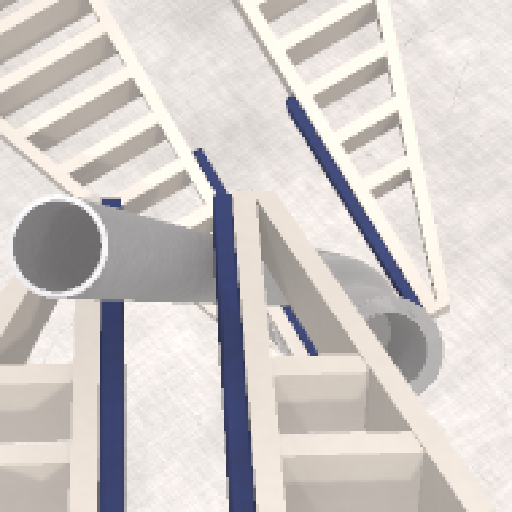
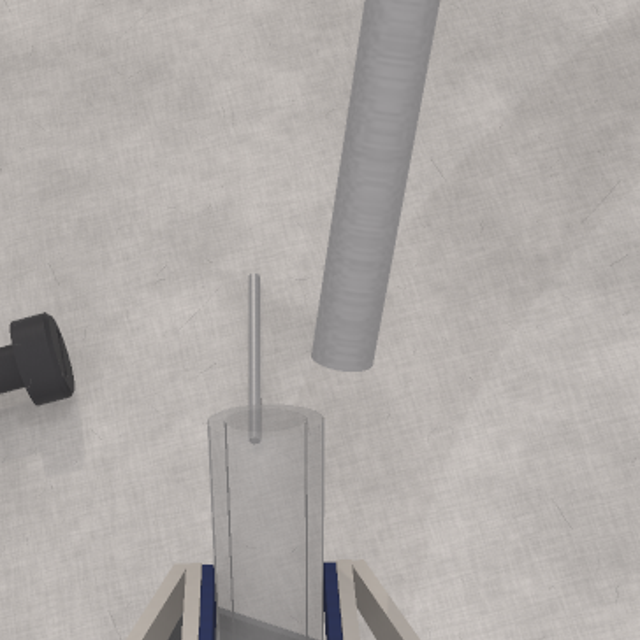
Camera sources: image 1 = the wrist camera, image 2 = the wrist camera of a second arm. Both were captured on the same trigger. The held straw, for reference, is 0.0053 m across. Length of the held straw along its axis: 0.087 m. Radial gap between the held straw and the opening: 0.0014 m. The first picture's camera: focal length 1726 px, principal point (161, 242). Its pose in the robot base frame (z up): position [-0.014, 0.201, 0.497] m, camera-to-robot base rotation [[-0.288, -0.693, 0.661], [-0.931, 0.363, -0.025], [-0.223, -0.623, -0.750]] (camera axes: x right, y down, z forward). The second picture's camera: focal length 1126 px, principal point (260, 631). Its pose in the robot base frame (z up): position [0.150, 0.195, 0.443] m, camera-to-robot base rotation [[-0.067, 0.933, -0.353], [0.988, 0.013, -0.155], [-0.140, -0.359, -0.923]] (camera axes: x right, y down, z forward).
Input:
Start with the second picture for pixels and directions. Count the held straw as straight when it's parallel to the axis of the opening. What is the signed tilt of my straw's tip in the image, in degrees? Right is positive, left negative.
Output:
-8°
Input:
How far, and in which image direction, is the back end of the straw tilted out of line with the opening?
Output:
8° to the right
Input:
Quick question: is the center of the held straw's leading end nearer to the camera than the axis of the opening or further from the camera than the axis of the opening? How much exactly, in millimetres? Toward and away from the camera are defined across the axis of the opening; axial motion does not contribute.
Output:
nearer, 12.5 mm
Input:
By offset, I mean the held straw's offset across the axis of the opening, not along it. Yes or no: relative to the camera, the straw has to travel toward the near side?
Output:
No
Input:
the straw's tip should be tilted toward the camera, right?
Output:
yes
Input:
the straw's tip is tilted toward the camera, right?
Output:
no
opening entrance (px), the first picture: (389, 350)
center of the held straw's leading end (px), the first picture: (280, 279)
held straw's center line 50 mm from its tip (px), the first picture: (190, 266)
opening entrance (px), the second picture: (265, 419)
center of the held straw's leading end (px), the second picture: (342, 359)
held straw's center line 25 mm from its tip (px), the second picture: (397, 29)
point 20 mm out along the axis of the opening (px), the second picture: (260, 203)
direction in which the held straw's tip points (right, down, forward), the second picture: [-0.12, 0.81, 0.57]
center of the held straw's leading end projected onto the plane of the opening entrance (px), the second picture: (341, 459)
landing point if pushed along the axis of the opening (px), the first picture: (275, 276)
